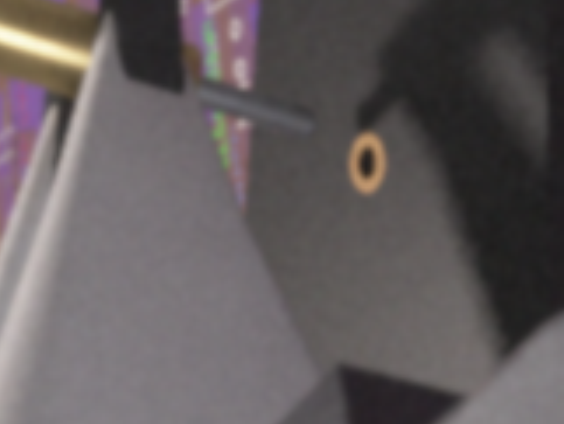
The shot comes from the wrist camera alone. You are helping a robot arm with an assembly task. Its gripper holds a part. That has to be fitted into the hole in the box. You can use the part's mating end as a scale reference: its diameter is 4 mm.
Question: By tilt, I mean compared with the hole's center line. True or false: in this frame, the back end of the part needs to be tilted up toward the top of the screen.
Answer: False
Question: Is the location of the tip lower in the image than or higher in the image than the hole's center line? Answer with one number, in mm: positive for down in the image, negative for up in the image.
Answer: -3.8
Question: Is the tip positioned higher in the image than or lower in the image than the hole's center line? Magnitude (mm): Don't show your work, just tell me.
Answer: 3.8 mm higher
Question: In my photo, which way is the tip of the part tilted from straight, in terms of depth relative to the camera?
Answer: Toward the camera
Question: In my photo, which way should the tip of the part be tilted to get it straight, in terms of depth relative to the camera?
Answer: Away from the camera
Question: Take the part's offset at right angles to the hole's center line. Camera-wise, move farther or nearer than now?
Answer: Nearer
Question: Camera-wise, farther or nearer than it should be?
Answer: Farther
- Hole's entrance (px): (367, 162)
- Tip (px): (311, 125)
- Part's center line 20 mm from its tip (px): (170, 81)
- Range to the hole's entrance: 15.1 cm
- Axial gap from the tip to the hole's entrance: 5.1 mm
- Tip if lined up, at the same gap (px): (332, 159)
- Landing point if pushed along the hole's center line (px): (344, 129)
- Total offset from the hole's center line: 6.8 mm
